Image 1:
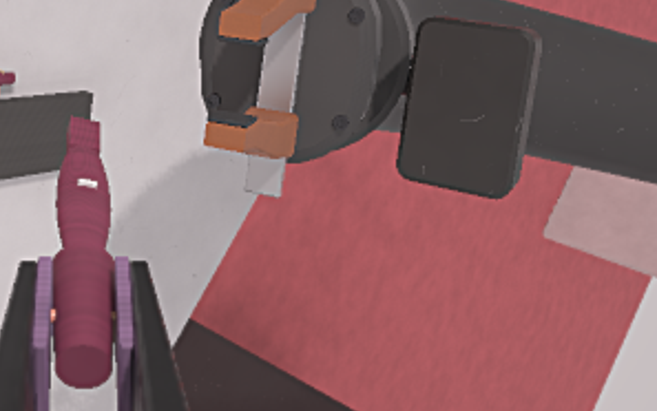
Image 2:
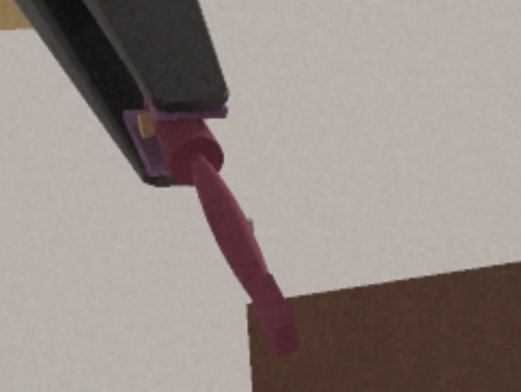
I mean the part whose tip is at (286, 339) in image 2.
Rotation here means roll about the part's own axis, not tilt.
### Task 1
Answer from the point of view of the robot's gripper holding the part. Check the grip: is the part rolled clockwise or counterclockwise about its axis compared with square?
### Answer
Clockwise
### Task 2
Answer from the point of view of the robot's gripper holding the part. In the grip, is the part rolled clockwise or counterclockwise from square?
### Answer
Clockwise
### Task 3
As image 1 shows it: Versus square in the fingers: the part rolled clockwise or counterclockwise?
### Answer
Clockwise
